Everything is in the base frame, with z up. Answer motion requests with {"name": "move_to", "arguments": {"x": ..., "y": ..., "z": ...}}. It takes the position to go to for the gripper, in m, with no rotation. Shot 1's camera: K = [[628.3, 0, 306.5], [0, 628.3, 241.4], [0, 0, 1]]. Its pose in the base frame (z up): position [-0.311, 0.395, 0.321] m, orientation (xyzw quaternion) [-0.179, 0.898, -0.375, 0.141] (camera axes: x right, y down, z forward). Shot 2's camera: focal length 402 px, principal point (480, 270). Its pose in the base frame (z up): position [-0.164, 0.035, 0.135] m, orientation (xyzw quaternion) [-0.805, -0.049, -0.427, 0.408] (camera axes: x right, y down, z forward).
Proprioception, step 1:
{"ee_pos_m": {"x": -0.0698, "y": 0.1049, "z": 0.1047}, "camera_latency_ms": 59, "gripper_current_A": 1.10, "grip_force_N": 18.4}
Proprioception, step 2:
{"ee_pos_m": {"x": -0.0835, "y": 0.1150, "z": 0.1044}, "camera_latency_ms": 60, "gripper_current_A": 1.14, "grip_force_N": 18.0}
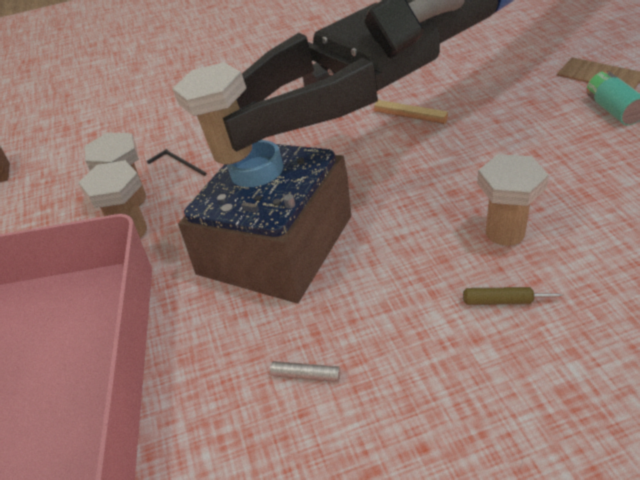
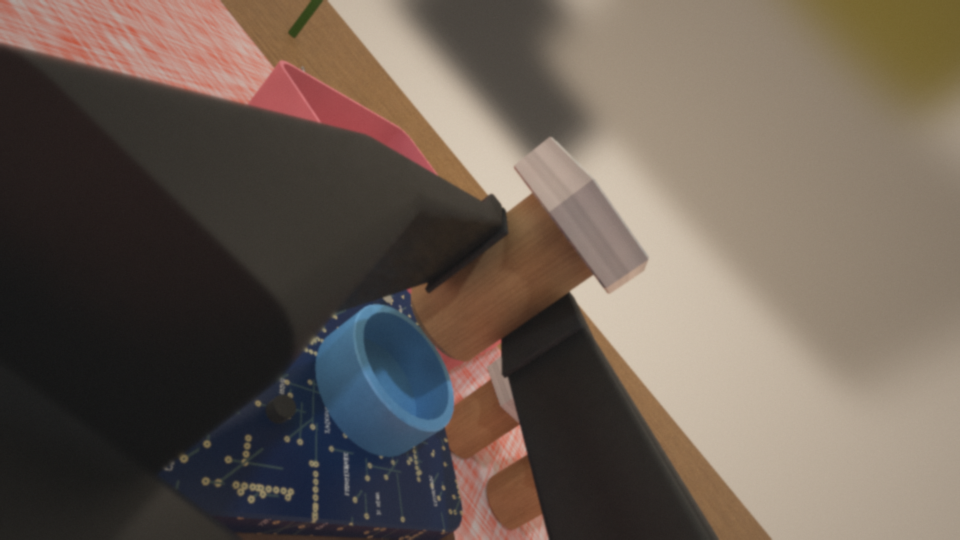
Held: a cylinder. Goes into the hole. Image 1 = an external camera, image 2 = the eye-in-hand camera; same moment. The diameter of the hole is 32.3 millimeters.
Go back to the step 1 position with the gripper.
{"name": "move_to", "arguments": {"x": -0.0698, "y": 0.1049, "z": 0.1047}}

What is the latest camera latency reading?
60 ms

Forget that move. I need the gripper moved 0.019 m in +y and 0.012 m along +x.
{"name": "move_to", "arguments": {"x": -0.0715, "y": 0.1340, "z": 0.1044}}
